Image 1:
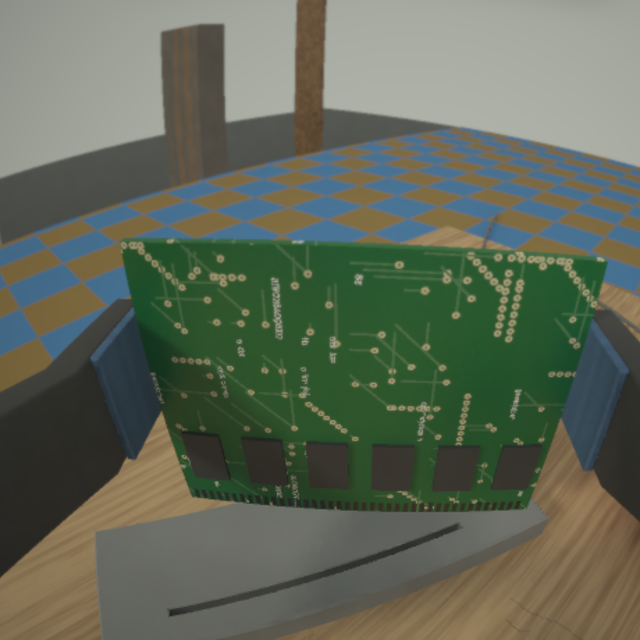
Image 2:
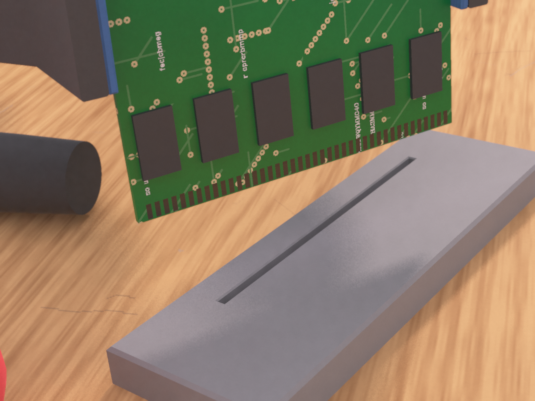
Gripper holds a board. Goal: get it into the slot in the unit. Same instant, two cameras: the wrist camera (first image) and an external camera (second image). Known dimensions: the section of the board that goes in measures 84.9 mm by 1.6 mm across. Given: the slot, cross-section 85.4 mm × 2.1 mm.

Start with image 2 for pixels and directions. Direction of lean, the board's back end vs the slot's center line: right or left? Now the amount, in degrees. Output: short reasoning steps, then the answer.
Lower end at (305, 169)
30 mm back along its center line: (294, 46)
If it were straight, that would be at (296, 46)
The difference has a component of 2.1 px left
At about 4.53 px/mm, that's 2.1 / 4.53 = 0.5 mm
Its back end leans asin(0.5 / 30) = 1° that way, so its lower end points right
Final answer: left, 1 degree
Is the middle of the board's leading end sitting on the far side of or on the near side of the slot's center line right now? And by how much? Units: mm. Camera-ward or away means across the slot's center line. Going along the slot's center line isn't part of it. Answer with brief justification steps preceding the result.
Image 2: lower end at (305, 169), slot at (327, 221)
Image 1: lower end at (357, 508), slot at (321, 574)
Let g be the gap along the axis, d the offset away from image 2's camera, and s the offset to the right in image 2
s ≈ -4.7 mm
In image 2 it looks 12.6 mm out along the axis: 0.88 g + 0.48 d + 0.01 s = 12.6
In image 1 it looks 15.1 mm out along the axis: 0.49 g - 0.66 d + 0.57 s = 15.1
Solving: g = 20.7 mm, d = -11.6 mm
Final answer: near side, 11.6 mm
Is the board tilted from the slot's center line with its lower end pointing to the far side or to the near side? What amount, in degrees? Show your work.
If it were straight, the board would be seen about 64° from end-on
It's seen about 65° from end-on
Its back end leans 65 - 64 = 1° to the far side, so its lower end points to the near side
Final answer: near side, 1 degree
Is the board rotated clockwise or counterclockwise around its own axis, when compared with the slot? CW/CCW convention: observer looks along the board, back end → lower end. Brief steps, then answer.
Across its lower end, its midline runs from (146, 220) to (443, 124)
Matched to the slot, that would run from (191, 245) to (394, 109)
So it's rolled about 24° clockwise
Final answer: clockwise
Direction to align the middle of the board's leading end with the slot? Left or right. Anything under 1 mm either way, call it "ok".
right
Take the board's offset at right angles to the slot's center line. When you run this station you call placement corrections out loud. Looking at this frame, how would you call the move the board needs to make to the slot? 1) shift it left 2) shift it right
2
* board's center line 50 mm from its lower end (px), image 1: (357, 343)
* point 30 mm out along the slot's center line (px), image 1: (312, 509)
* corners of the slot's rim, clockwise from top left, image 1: (173, 608), (454, 523), (457, 529), (175, 614)
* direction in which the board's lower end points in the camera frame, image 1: [-0.07, 0.86, 0.51]
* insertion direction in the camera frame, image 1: [-0.06, 0.87, 0.49]
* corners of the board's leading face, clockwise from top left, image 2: (144, 218), (441, 123), (445, 125), (147, 221)
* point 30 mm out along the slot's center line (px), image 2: (321, 112)
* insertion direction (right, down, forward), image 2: [0.08, 0.88, 0.46]
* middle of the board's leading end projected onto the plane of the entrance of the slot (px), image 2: (310, 245)
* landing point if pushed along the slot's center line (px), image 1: (358, 552)
